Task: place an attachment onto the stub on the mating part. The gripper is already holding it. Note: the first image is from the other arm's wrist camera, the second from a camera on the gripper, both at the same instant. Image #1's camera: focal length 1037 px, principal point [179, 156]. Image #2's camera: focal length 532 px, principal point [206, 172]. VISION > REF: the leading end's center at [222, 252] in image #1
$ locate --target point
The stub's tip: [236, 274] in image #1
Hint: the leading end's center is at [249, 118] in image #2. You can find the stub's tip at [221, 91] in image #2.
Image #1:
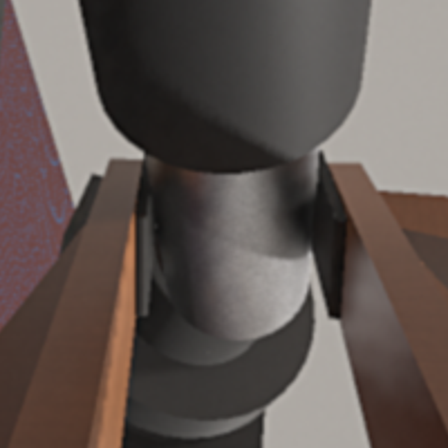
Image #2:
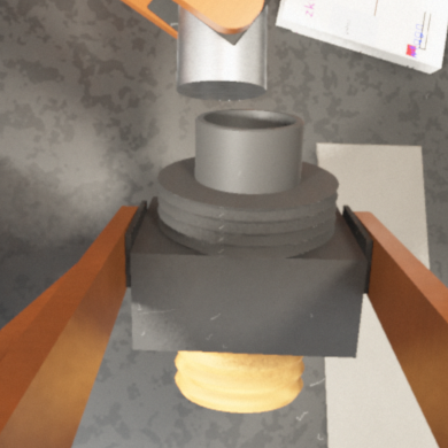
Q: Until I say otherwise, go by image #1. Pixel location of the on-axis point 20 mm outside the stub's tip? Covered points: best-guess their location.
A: [239, 342]
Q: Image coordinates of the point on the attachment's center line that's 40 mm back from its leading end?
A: [140, 361]
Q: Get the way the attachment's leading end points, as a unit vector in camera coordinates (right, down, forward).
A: [0.30, -0.52, -0.80]
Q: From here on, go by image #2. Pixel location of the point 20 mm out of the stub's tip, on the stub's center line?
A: [218, 189]
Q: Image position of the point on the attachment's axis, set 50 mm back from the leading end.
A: [241, 329]
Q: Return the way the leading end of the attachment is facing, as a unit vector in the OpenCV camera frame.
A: [0.02, -0.96, -0.29]
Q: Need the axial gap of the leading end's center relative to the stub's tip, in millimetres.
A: 5.1 mm
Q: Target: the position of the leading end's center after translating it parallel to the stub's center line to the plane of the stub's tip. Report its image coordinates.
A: [250, 94]
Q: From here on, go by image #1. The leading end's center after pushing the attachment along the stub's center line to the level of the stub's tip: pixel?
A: [221, 232]
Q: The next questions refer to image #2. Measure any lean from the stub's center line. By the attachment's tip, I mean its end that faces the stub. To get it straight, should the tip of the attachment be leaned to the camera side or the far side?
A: Lean it 22° to the far side.
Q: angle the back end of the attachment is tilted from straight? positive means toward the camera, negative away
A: -22°
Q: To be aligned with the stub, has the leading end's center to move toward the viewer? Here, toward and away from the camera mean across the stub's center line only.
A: yes
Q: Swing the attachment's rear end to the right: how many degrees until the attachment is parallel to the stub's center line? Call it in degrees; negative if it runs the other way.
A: 1
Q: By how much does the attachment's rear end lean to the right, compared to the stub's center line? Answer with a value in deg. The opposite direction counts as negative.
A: -1
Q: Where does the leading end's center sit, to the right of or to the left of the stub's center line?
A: right
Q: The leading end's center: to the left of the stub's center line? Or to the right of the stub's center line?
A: right
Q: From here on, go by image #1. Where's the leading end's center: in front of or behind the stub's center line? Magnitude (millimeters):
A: behind, 6.3 mm
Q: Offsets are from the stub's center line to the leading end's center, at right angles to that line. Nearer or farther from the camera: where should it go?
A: nearer
